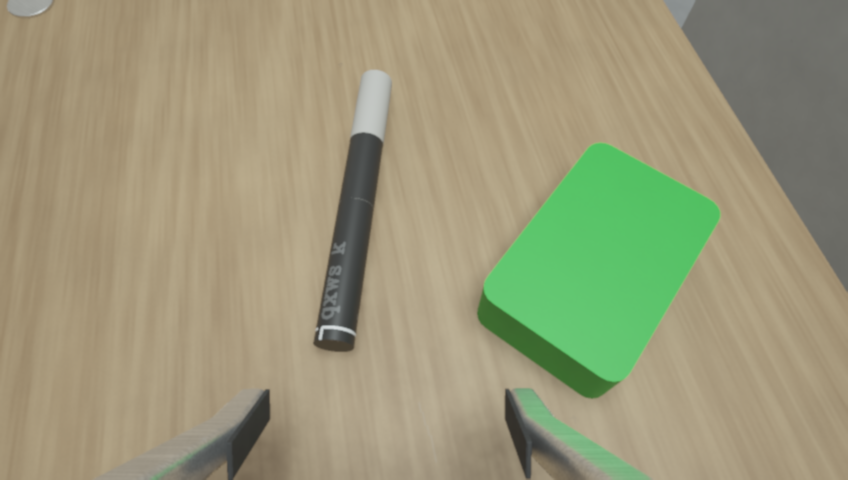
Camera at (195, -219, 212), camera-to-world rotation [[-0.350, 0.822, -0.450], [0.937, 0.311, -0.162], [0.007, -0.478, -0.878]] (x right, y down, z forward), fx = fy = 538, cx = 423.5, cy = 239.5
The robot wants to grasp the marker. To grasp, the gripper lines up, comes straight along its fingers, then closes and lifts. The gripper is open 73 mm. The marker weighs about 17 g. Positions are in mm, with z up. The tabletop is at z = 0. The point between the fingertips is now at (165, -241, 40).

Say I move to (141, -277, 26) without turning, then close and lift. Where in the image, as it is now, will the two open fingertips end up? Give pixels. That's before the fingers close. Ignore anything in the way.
(224, 313) and (423, 312)

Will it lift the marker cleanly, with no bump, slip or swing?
No.

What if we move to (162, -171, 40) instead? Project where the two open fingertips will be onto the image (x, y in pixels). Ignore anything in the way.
(487, 478) and (735, 477)

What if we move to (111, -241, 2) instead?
(354, 298) and (528, 298)
